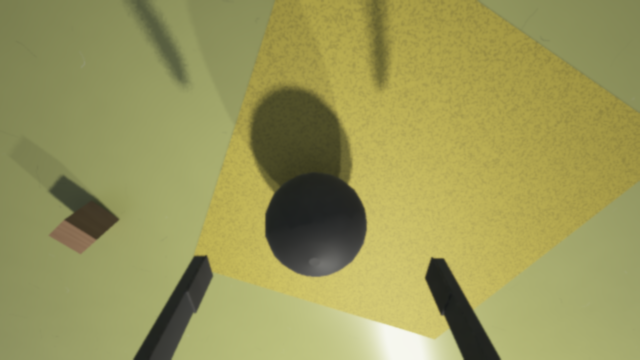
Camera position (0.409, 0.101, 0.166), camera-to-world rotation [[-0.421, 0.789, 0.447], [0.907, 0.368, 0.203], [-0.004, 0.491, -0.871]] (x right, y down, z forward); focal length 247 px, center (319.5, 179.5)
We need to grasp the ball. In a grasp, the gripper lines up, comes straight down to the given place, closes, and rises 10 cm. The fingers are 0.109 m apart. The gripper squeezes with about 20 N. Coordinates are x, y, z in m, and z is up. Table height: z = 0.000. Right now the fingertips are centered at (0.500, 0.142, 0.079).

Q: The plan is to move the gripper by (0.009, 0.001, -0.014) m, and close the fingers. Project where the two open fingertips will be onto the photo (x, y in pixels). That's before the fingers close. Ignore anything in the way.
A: (218, 256) and (410, 258)

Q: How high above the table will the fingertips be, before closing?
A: 0.065 m

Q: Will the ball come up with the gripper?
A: No.

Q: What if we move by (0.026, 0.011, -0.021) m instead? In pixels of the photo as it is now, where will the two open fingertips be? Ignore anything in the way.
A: (232, 270) and (404, 272)
